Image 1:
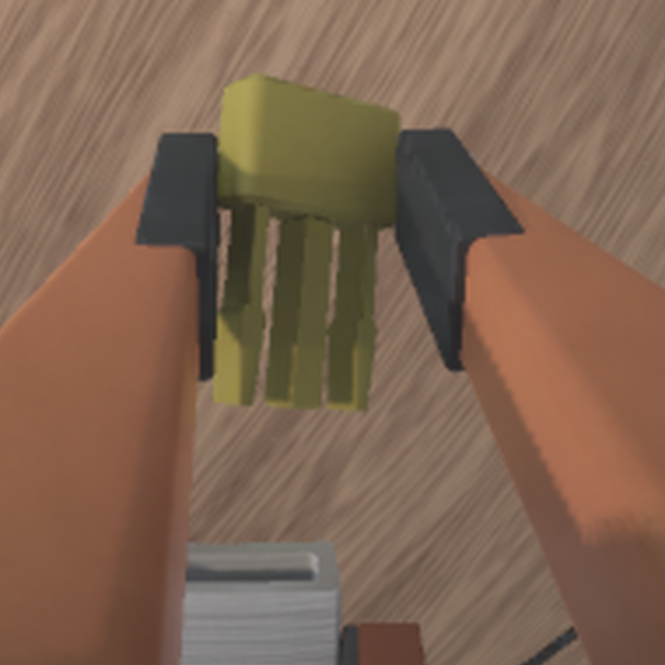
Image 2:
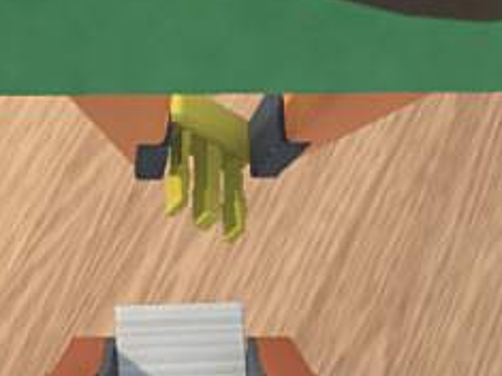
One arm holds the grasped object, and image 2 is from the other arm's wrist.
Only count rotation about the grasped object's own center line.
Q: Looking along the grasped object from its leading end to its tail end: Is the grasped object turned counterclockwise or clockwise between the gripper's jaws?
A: clockwise
